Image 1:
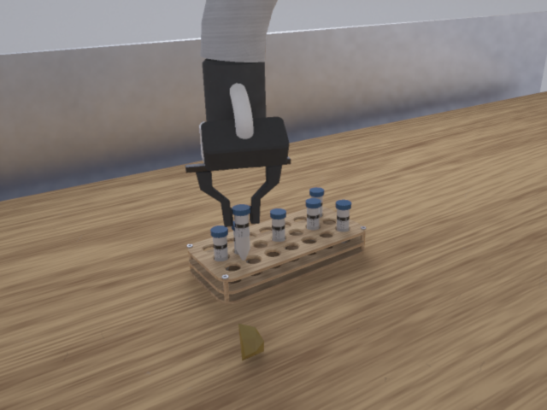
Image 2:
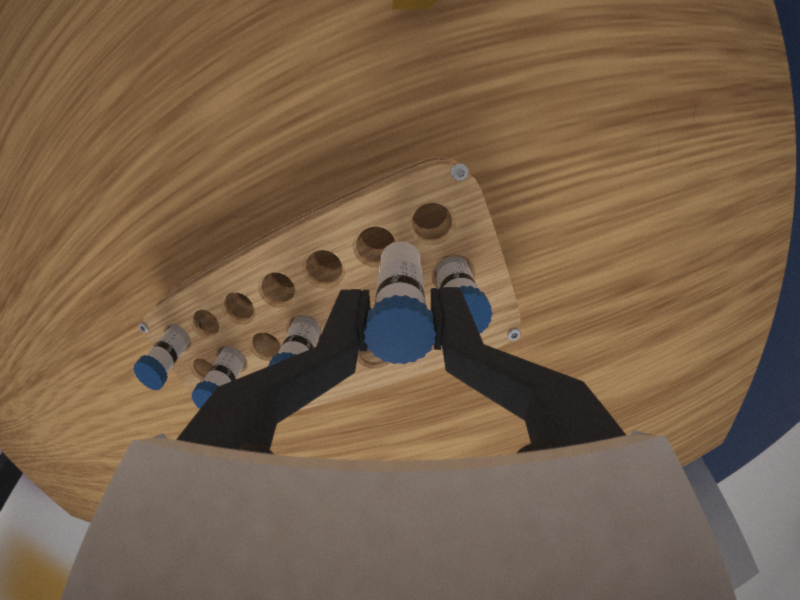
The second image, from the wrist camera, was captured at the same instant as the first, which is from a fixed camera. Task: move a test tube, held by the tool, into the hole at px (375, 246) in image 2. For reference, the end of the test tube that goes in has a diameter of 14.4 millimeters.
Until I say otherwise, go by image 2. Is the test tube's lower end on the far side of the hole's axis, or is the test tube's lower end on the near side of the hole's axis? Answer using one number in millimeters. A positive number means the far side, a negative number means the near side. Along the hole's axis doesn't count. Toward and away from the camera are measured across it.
-1.4
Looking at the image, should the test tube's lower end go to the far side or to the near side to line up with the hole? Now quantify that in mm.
1.4 mm to the far side
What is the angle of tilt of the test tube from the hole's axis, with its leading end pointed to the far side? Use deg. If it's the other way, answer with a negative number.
-2
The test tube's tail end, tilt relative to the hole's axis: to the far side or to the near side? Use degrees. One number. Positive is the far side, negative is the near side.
2
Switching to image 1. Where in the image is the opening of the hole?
(253, 259)
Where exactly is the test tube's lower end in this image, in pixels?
(243, 259)
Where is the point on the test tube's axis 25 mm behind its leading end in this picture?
(242, 237)
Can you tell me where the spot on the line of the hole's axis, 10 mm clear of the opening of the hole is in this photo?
(252, 250)
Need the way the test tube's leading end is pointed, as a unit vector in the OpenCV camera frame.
[0.02, 0.93, 0.36]
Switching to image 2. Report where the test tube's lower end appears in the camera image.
(400, 246)
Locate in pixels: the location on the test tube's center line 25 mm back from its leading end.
(400, 275)
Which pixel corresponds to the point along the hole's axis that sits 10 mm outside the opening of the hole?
(374, 256)
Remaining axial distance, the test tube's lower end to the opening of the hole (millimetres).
1.0 mm
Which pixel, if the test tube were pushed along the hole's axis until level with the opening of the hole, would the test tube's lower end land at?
(400, 245)
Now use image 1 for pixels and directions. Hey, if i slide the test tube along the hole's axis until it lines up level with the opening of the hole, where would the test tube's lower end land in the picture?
(243, 260)
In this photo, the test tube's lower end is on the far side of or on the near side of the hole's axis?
near side
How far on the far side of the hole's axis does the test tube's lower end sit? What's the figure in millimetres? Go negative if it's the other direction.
-1.6
